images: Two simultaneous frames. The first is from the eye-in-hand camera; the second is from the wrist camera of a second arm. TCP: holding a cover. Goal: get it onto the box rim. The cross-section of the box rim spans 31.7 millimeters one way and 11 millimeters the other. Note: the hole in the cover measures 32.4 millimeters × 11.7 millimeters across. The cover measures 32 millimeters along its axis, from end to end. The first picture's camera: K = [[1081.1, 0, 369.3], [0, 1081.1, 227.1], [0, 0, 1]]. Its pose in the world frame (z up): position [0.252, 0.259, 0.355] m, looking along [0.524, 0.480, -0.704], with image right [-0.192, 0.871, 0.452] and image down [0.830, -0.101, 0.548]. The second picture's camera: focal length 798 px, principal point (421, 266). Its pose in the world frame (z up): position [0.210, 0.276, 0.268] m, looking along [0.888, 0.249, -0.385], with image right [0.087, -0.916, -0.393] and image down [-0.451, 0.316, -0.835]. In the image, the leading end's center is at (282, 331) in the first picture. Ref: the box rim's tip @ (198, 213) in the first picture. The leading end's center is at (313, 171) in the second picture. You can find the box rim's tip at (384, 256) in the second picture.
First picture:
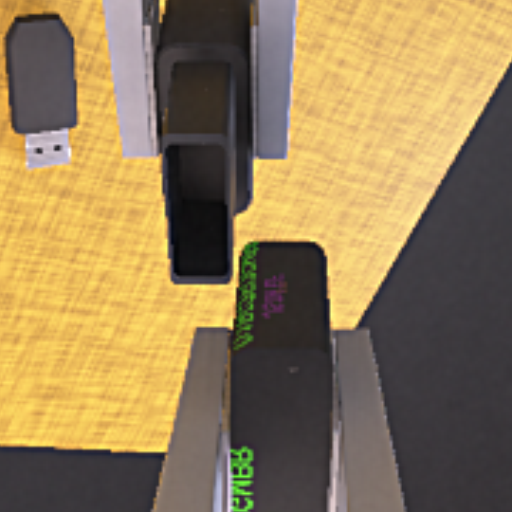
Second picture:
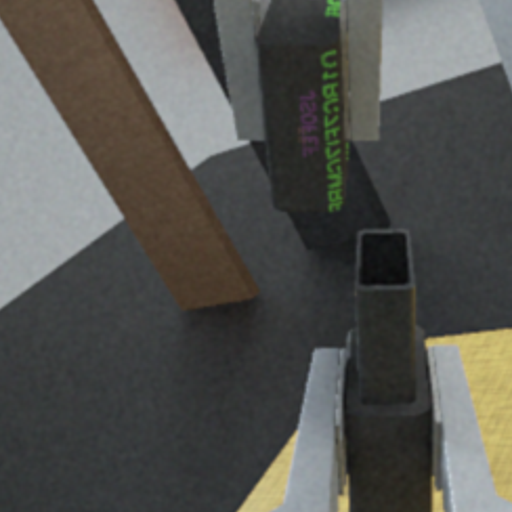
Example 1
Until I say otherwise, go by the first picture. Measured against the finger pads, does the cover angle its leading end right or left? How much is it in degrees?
0°
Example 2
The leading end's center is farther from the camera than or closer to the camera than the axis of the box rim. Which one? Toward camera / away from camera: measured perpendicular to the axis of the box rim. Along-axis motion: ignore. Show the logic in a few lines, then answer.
The first picture: leading end at (282, 331), box rim at (198, 213)
The second picture: leading end at (313, 171), box rim at (384, 256)
Let g be the gap along the axis, d the offset away from the first picture's camera, and s the offset to the right in the first picture
s ≈ 14.8 mm
In the first picture it looks 18.5 mm out along the axis: 0.6 g + 0.8 d - 0.05 s = 18.5
In the second picture it looks 18.2 mm out along the axis: 0.93 g + 0.37 d + 0.02 s = 18.2
Solving: g = 13.8 mm, d = 13.7 mm
So: farther
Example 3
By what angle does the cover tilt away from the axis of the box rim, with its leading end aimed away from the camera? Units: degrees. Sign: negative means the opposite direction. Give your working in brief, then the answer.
If it were straight, the cover would be seen about 43° from end-on
It's seen about 32° from end-on
Its rear end leans 43 - 32 = 11° closer to the camera, so its leading end points farther from the camera
So: 11
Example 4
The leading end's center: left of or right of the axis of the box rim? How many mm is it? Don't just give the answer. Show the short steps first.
Leading end at (282, 331), box rim at (198, 213)
Gap along the axis ≈ 13.8 mm
Pushed straight on, it lands at (281, 279)
Its miss has a component of 86.1 px right
Scale that way ≈ 5.81 px/mm
Offset = 86.1 / 5.81 = 14.8 mm
So: 14.8 mm right
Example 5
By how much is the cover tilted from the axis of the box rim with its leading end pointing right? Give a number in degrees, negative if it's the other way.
1
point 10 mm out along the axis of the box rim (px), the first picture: (194, 250)
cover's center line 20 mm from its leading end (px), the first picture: (281, 401)
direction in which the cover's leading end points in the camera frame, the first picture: [-0.07, -0.44, 0.89]
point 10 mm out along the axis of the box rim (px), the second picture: (382, 208)
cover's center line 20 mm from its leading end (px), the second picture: (307, 77)
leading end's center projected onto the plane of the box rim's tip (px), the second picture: (317, 233)
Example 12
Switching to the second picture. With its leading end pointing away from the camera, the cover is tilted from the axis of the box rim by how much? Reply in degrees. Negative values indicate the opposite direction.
11
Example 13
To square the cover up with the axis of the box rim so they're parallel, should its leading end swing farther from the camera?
no
